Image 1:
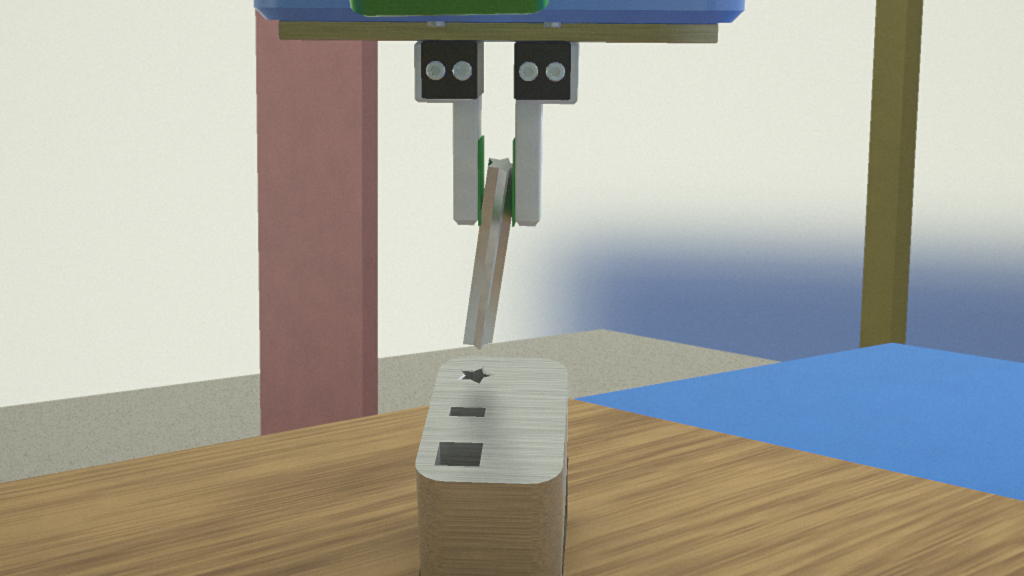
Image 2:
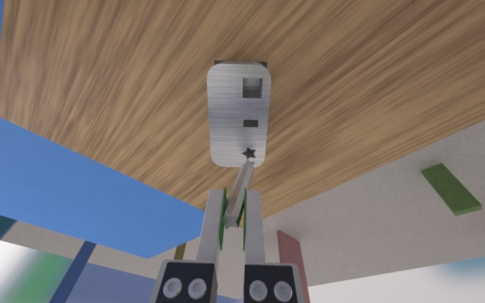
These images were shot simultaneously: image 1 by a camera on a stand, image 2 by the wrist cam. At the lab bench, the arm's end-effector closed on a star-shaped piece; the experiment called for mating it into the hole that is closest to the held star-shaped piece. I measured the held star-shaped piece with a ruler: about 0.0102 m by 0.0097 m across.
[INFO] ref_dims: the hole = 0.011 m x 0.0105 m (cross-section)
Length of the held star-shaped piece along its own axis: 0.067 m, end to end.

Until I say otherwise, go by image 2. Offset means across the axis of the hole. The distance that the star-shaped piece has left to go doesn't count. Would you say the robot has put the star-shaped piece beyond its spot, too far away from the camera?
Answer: Yes
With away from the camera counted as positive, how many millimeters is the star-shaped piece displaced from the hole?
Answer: 4 mm
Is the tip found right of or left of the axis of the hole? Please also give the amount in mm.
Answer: left, 1 mm
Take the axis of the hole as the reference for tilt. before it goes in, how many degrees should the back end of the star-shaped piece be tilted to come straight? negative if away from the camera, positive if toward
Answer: -8.3°
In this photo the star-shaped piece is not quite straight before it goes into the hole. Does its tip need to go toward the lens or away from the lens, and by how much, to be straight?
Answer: Toward the lens, 8.3°
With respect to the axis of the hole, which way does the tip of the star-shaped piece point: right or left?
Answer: right
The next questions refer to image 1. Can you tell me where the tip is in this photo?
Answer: (476, 340)
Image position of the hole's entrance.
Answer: (474, 374)
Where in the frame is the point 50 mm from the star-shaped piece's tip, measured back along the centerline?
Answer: (495, 211)
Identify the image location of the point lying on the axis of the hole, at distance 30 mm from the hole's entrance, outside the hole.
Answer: (473, 292)
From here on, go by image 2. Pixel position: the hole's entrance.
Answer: (249, 153)
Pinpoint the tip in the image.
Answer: (249, 165)
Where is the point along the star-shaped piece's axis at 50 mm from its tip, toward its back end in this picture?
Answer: (236, 200)
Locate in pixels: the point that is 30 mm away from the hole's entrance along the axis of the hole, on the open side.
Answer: (250, 174)
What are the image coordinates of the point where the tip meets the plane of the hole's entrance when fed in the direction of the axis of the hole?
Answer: (248, 158)
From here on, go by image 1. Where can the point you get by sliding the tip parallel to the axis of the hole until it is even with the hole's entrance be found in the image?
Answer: (476, 368)
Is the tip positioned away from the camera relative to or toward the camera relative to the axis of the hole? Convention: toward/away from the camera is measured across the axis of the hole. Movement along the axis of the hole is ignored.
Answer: away
